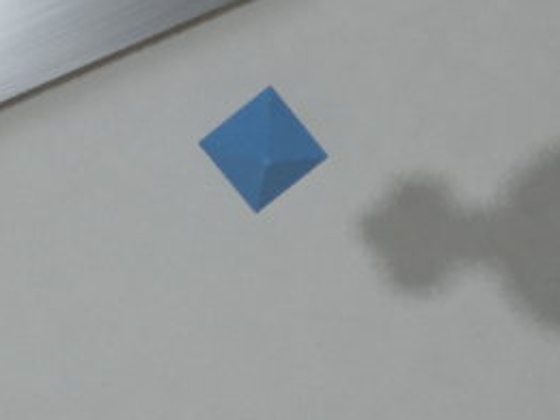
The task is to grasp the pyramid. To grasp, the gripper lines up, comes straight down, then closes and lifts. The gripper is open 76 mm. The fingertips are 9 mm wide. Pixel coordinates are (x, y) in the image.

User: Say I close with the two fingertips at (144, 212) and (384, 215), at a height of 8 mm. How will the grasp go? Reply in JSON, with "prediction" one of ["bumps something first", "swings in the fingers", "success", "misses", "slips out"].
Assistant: {"prediction": "misses"}
